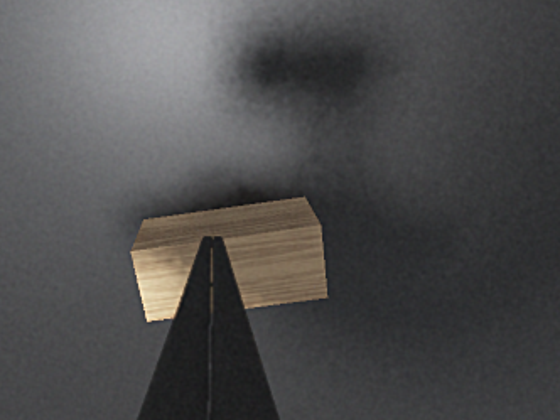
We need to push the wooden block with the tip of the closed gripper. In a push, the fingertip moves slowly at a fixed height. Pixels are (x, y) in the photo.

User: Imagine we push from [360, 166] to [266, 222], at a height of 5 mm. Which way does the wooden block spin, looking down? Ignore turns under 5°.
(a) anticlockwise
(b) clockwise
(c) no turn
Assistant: c
